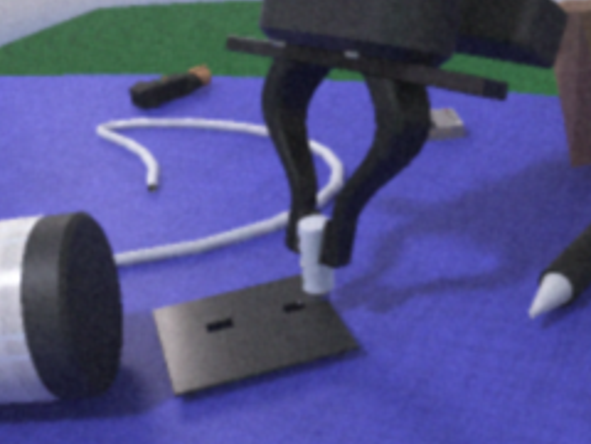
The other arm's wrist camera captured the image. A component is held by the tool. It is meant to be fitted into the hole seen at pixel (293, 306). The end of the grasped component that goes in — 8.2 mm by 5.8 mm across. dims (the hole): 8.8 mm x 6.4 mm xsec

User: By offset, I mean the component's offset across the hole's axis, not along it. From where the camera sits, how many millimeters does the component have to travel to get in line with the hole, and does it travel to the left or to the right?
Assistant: 10 mm, to the left

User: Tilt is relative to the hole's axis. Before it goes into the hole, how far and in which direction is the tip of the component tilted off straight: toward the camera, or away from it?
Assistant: 7° away from the camera

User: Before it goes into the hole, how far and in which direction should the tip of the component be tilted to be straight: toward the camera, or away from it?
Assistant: 7° toward the camera
